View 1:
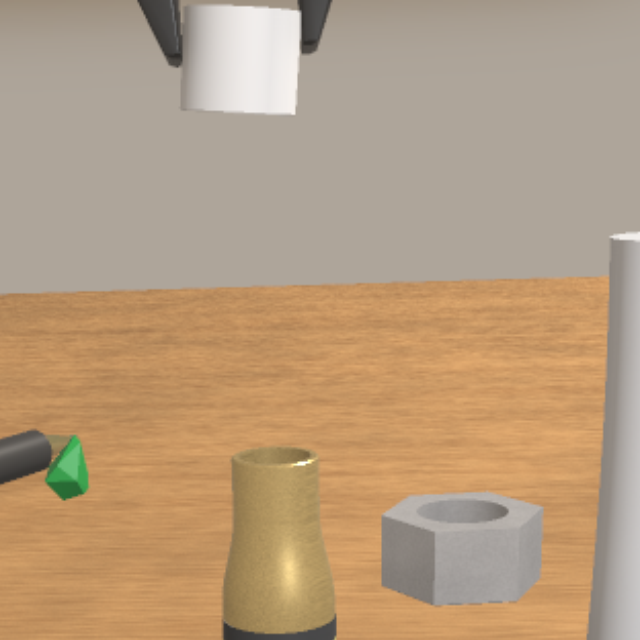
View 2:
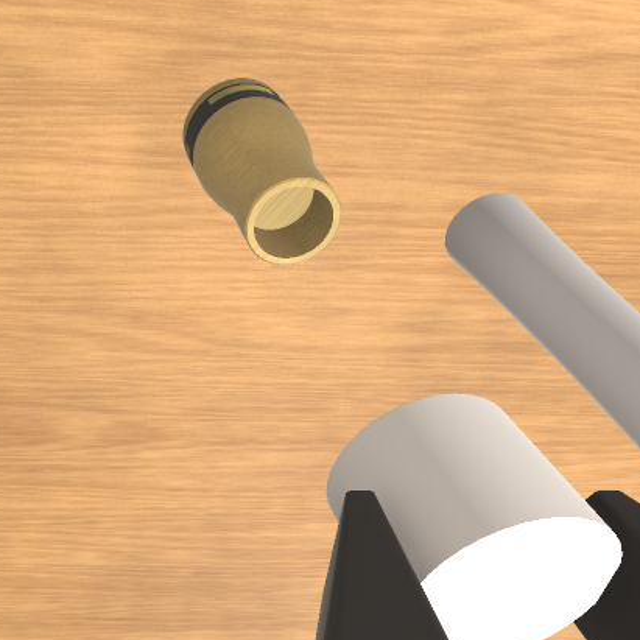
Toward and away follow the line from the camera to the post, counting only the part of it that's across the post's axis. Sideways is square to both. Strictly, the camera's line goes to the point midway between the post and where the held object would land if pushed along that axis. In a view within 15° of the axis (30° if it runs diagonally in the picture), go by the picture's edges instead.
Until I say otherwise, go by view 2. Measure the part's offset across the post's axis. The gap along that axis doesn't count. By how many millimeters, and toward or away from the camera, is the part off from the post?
6 mm toward the camera.
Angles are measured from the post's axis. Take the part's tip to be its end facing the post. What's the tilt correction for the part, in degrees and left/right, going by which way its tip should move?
4° right
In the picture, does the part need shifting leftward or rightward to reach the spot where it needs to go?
It needs shifting rightward.
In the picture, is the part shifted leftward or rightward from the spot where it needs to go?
It's shifted leftward.
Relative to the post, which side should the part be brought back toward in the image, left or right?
Right
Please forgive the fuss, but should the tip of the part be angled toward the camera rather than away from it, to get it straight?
No
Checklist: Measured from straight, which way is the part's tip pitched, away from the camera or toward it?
The tip is pitched 3° toward the camera.
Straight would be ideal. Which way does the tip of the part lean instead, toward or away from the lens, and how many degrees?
Toward the lens, 3°
